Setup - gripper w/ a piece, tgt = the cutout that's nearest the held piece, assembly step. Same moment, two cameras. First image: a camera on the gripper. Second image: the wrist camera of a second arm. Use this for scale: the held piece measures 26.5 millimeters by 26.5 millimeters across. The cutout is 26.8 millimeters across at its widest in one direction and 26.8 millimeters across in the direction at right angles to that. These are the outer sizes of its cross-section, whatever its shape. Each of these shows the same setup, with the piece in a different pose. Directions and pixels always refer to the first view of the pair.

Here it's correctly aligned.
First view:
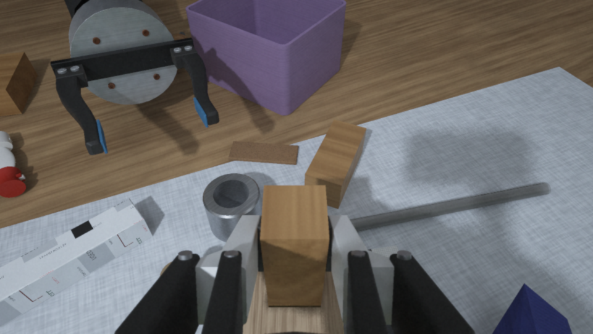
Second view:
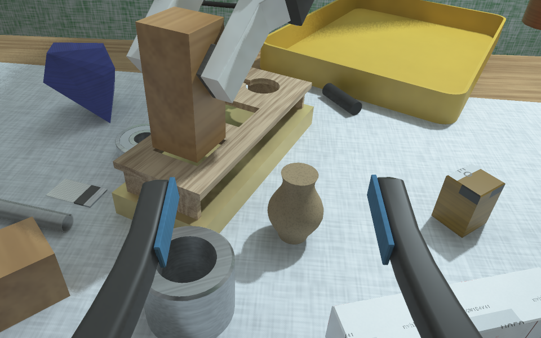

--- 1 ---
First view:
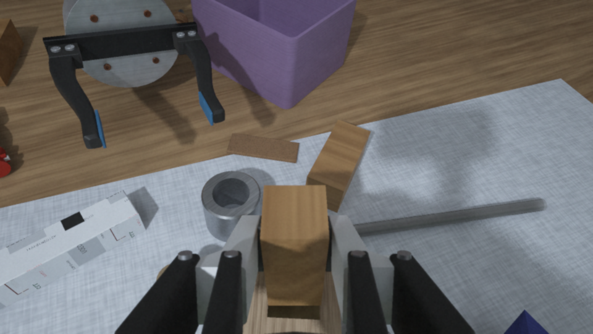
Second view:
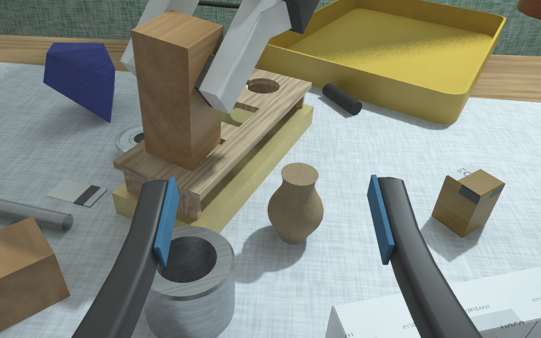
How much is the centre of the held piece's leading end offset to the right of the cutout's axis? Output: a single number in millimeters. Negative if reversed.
-1.2
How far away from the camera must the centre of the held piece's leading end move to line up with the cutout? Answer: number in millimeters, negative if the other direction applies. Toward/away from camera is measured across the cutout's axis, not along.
-5.3
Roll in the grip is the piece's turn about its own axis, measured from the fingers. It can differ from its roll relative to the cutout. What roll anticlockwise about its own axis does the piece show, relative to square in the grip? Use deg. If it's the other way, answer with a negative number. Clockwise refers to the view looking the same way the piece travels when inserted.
0
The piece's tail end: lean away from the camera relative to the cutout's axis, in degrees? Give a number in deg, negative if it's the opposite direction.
2
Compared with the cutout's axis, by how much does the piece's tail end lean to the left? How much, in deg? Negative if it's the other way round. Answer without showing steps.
5
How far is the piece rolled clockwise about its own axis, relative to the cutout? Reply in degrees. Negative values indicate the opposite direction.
-1
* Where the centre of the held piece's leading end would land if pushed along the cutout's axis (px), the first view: (294,282)

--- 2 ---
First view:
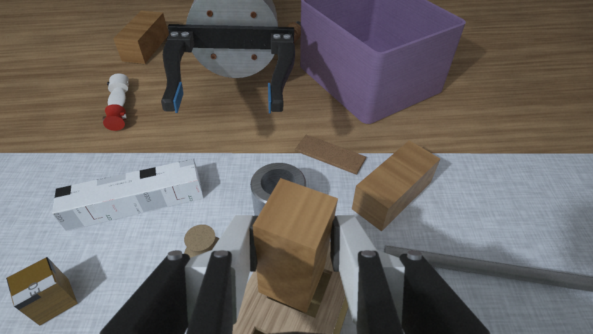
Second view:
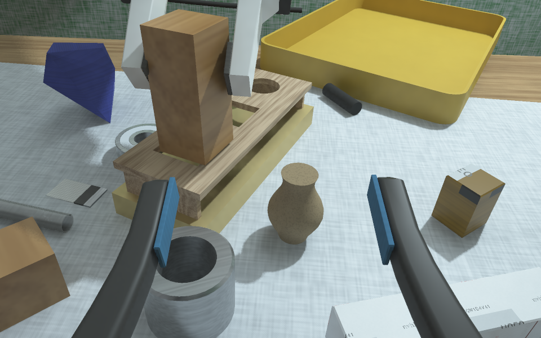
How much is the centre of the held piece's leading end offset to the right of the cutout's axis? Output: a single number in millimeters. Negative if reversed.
-4.3
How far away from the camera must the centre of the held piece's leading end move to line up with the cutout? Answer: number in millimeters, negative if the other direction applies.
-1.8
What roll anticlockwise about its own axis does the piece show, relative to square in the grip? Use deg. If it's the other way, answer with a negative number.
-23
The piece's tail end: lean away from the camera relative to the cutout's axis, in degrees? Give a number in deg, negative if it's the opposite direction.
-1
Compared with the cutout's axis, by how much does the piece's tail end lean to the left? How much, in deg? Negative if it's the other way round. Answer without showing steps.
-2
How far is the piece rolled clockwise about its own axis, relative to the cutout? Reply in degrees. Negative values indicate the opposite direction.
0
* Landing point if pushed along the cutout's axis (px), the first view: (292,281)

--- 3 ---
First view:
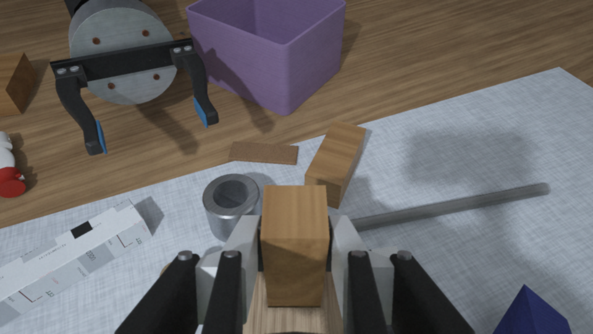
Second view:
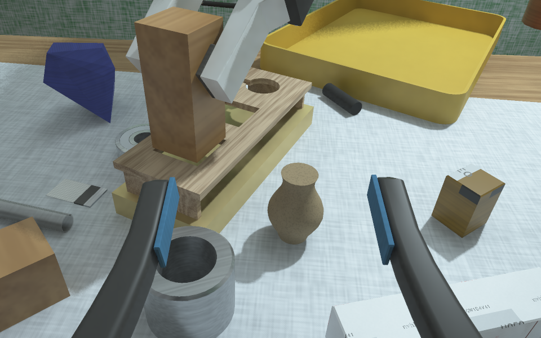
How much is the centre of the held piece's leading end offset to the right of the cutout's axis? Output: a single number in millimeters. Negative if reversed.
0.0
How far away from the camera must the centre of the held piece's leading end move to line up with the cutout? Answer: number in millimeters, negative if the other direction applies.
-0.1
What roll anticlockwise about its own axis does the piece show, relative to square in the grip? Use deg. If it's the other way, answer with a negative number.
0
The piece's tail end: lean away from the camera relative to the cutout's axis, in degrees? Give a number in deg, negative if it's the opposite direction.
0
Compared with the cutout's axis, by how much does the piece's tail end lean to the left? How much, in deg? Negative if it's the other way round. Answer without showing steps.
0
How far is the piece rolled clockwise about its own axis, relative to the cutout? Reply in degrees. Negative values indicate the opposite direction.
0
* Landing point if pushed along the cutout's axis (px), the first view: (294,282)

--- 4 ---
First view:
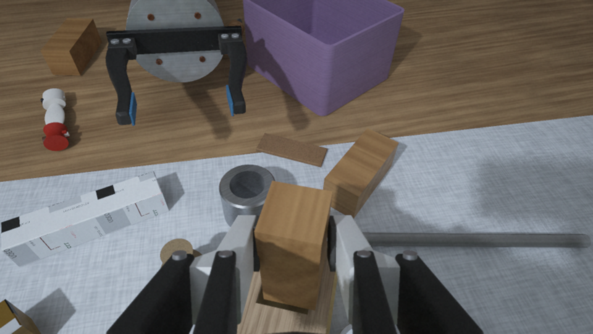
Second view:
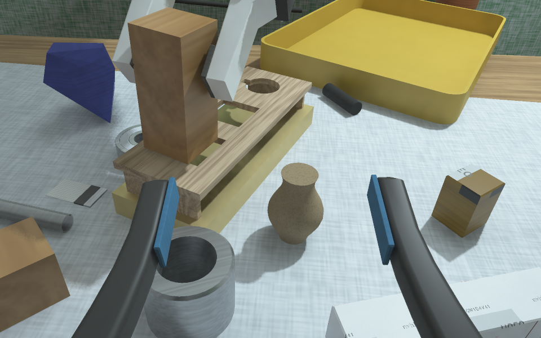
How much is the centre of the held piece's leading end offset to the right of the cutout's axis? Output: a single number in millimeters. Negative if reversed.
3.9
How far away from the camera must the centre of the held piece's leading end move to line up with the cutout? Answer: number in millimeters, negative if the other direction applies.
-1.4
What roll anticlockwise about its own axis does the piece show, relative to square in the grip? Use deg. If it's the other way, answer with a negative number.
-13
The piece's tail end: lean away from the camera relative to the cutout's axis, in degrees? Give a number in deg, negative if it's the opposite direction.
1
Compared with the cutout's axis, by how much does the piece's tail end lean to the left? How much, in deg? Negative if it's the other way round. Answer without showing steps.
1
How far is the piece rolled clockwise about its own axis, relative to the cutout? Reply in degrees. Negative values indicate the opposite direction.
1
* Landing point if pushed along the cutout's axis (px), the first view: (294,281)

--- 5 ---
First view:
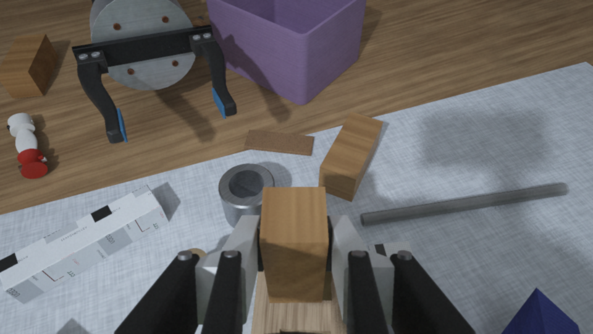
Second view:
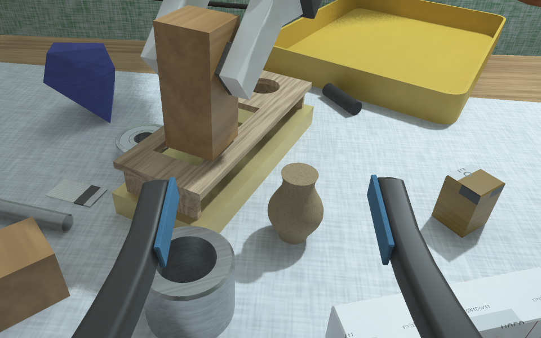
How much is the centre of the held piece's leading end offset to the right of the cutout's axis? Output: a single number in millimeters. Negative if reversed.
-5.8
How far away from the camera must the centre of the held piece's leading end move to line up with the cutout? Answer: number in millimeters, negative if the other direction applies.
3.1
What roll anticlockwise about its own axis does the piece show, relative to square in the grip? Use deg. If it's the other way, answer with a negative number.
0
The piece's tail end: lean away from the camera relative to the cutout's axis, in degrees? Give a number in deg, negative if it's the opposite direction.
0
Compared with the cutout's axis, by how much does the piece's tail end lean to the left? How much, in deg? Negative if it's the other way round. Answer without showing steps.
1
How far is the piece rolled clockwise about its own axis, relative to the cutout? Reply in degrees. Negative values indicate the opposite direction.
-3
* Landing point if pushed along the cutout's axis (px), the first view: (295,280)
